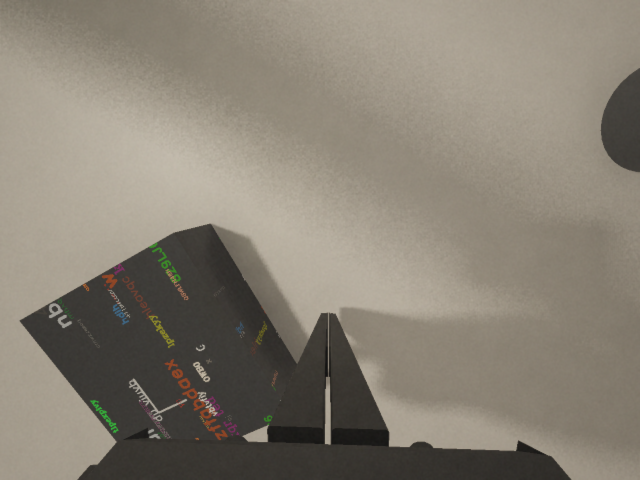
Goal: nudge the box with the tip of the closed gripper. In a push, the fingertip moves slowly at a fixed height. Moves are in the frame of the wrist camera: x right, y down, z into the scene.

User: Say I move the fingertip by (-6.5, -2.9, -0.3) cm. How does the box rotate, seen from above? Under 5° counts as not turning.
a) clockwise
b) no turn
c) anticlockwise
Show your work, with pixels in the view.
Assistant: The push goes from (328, 324) to (194, 266).
In the view, it goes mostly left.
The center of mass is at (178, 347).
The push's line passes above the center of mass.
Pushing left, above the center of mass, turns it counterclockwise.
Answer: c
